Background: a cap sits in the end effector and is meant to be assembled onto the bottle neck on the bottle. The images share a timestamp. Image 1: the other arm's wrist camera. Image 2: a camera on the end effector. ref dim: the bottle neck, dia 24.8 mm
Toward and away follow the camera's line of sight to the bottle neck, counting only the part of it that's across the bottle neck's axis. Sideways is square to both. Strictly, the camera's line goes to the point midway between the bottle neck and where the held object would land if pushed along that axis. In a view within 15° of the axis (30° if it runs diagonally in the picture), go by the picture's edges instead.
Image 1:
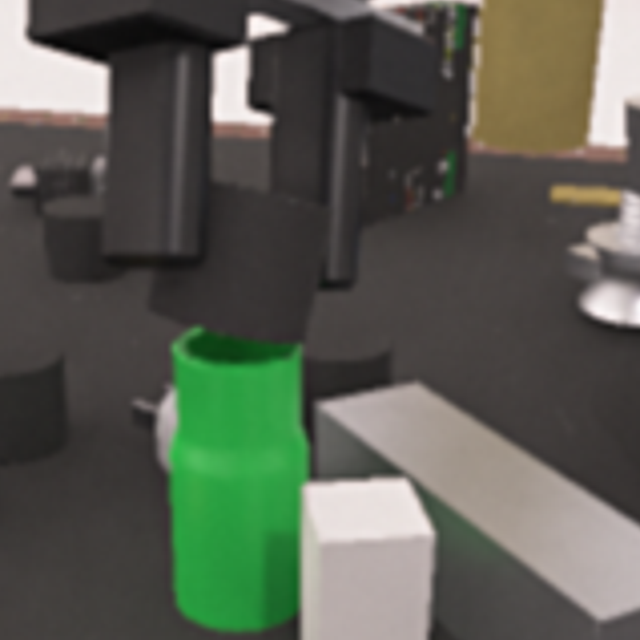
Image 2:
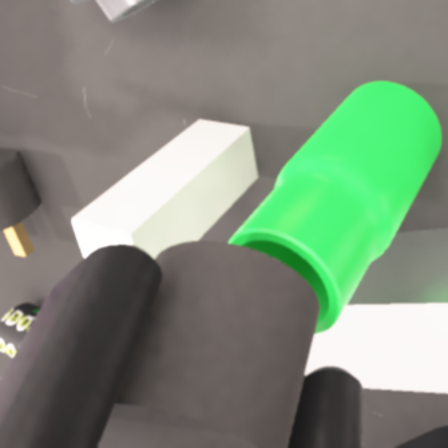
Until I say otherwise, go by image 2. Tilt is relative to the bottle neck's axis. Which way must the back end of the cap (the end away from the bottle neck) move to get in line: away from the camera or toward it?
Toward it
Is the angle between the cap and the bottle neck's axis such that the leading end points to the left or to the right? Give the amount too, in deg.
Left, 18°
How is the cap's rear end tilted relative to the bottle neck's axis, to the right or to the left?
Right
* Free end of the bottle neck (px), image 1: (237, 344)
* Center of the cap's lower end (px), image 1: (225, 324)
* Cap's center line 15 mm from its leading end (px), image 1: (242, 244)
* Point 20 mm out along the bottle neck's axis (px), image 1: (235, 242)
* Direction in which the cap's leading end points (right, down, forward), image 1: [-0.23, 0.94, 0.24]
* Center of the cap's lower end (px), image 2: (236, 291)
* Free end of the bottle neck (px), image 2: (279, 284)
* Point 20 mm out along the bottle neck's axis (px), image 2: (214, 377)
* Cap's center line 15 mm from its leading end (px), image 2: (203, 379)
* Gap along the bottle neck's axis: 6 mm
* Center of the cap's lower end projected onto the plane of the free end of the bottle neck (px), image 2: (254, 267)
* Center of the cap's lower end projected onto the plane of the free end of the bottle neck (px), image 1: (226, 354)
